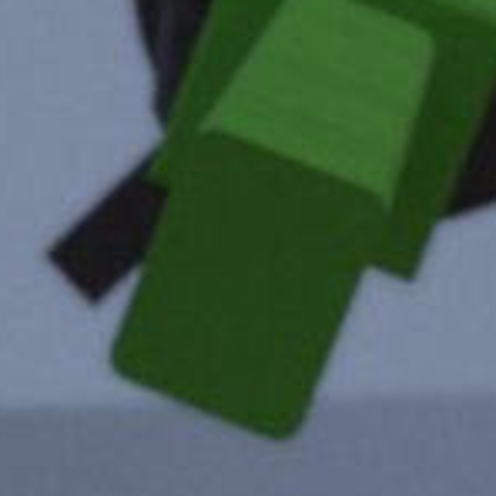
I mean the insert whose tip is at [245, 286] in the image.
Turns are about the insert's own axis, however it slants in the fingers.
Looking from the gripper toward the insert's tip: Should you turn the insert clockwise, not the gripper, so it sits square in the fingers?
No
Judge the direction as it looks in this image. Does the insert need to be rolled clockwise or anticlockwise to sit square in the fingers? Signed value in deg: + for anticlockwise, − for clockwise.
-24
